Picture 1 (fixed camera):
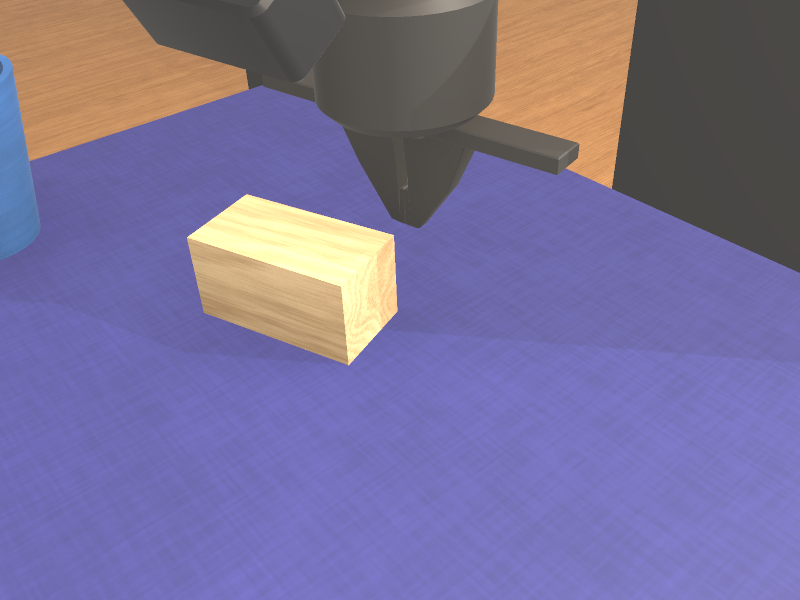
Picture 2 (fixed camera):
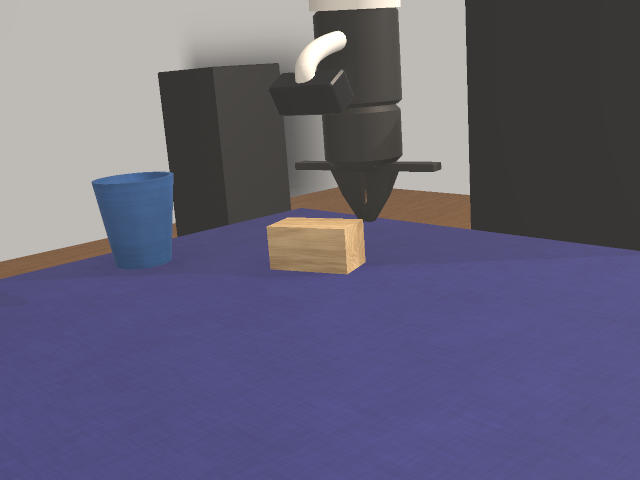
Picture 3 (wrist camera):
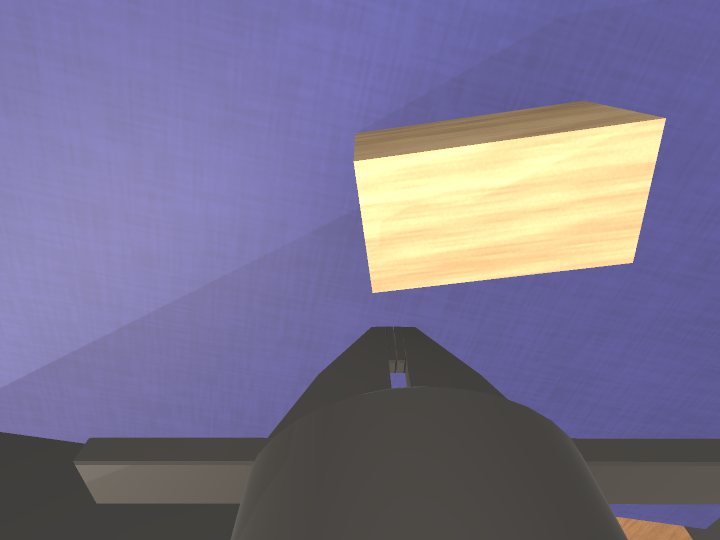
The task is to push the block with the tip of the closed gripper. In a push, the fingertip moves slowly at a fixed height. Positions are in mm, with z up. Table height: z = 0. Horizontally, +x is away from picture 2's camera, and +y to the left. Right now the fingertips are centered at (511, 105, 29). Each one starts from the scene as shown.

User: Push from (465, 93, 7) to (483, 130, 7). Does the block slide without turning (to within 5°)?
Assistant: Yes.

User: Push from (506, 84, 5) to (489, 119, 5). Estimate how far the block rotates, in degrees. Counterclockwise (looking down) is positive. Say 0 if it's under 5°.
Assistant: -8

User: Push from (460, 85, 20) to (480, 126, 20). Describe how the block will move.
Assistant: It slides along with almost no turn.
